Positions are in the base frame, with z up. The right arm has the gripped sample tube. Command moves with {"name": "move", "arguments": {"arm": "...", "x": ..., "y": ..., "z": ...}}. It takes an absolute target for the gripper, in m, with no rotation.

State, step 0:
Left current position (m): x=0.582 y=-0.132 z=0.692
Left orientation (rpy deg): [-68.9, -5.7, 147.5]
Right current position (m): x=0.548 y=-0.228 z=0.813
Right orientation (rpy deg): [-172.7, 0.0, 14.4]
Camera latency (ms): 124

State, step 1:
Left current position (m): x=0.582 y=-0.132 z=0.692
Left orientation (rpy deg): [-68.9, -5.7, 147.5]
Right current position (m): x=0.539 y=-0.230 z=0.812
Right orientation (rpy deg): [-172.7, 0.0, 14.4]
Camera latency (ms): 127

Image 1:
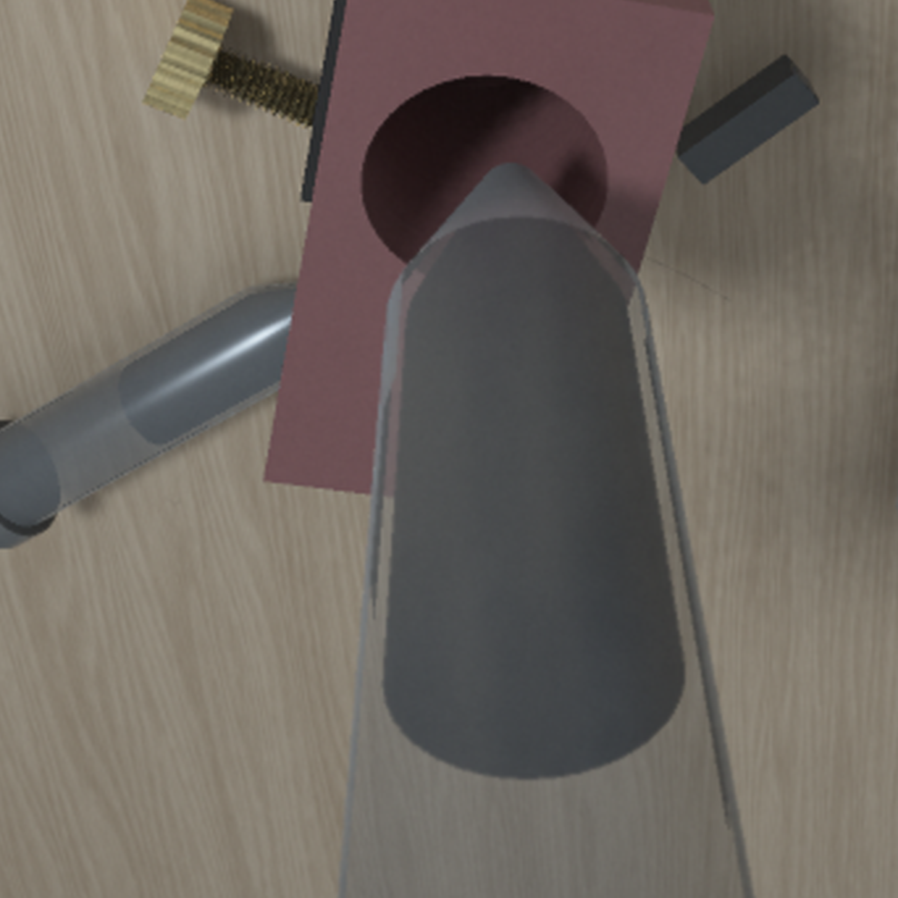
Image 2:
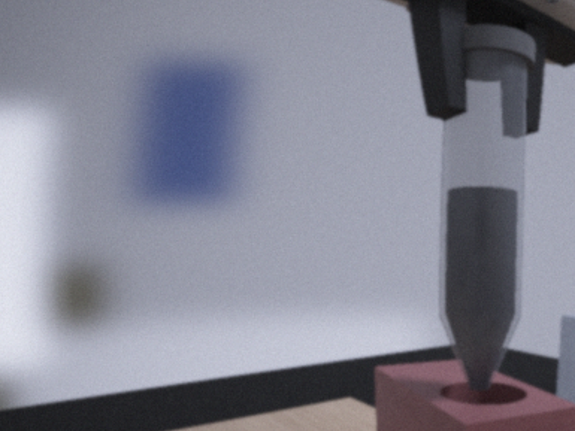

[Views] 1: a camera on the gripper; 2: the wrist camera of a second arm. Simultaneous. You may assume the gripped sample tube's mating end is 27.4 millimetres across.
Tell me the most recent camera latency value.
127 ms
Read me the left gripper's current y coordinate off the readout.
-0.132
